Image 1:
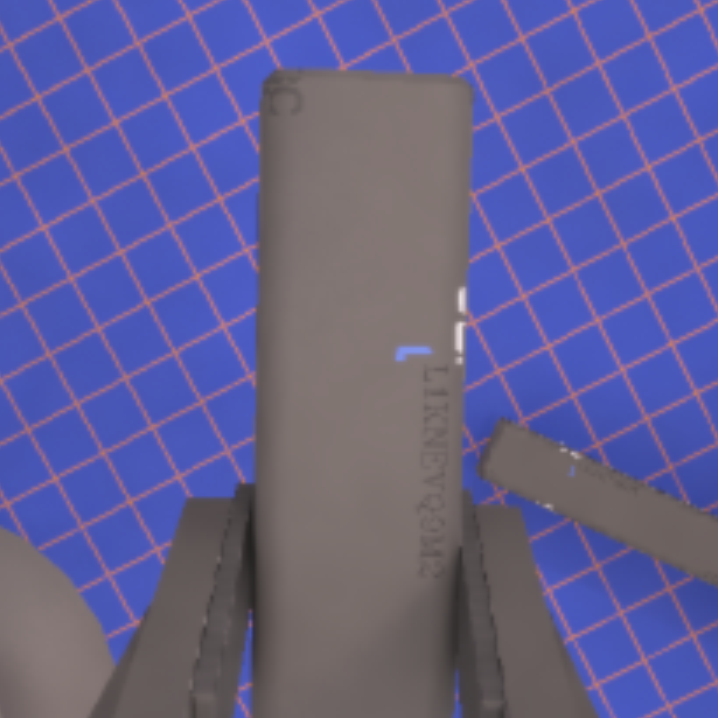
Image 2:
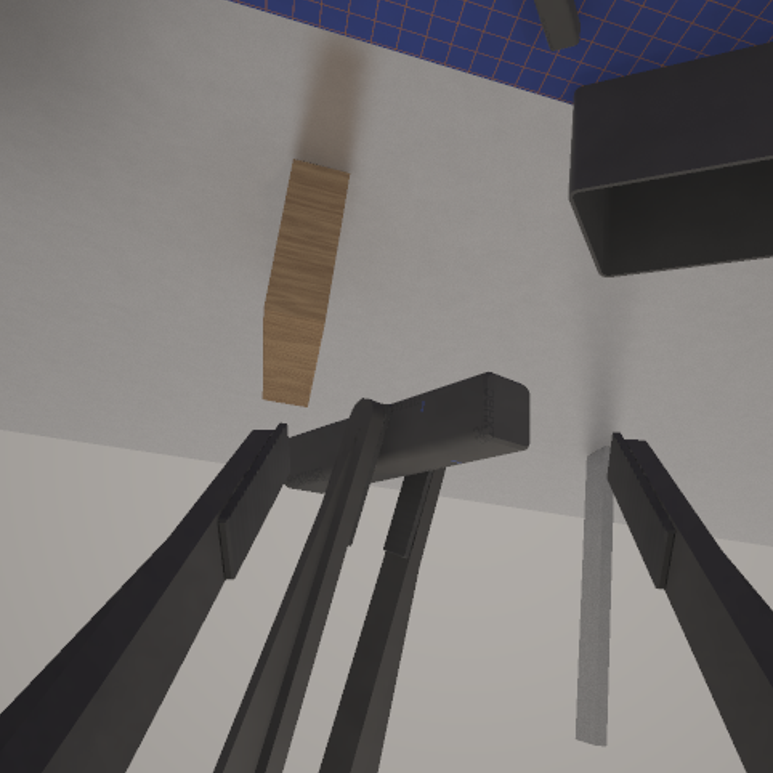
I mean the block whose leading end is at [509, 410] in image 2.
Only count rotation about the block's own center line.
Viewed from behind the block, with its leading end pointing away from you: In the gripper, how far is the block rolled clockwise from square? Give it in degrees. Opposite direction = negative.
5
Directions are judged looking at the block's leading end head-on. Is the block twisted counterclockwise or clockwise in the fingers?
counterclockwise
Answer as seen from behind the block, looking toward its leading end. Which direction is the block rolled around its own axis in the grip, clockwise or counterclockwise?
clockwise
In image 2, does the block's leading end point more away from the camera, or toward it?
toward
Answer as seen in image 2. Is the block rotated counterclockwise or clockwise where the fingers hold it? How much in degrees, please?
counterclockwise, 5 deg
